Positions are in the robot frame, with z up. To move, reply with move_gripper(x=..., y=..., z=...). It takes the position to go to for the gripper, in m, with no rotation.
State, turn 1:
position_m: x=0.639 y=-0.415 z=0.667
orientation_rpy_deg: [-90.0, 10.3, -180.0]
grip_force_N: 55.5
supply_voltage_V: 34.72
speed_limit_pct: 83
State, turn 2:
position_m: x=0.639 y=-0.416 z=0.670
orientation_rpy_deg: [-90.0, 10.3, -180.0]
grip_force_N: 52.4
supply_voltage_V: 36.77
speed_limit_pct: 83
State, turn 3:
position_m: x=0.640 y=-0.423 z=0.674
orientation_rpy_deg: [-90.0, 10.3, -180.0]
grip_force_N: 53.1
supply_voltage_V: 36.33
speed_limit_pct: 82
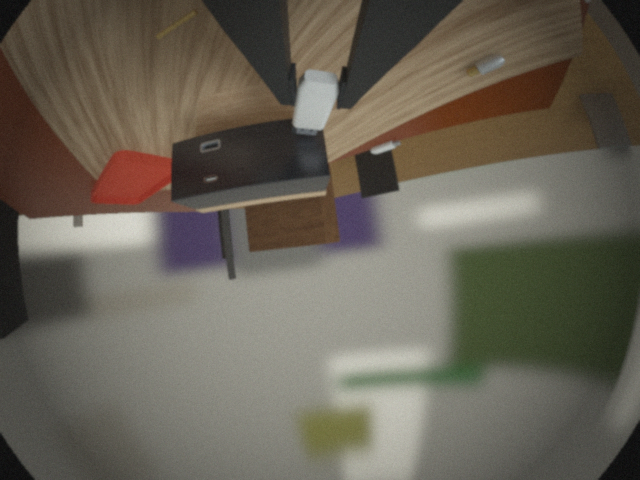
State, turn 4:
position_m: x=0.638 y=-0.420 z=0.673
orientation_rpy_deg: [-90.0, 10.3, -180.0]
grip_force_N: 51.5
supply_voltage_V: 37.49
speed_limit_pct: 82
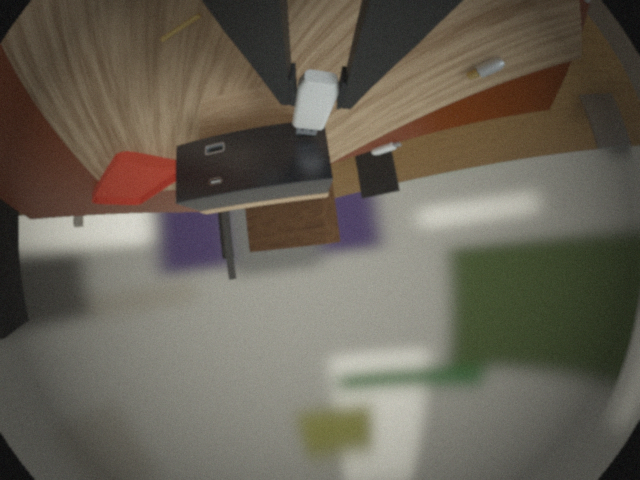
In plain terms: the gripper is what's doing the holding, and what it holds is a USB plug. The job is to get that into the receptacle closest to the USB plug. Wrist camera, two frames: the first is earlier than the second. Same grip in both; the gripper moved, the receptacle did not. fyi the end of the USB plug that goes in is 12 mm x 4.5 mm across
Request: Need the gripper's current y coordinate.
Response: -0.420
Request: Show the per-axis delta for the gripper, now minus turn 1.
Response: x=-0.001 y=-0.005 z=0.006
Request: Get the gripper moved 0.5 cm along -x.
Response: move_gripper(x=0.633, y=-0.420, z=0.673)
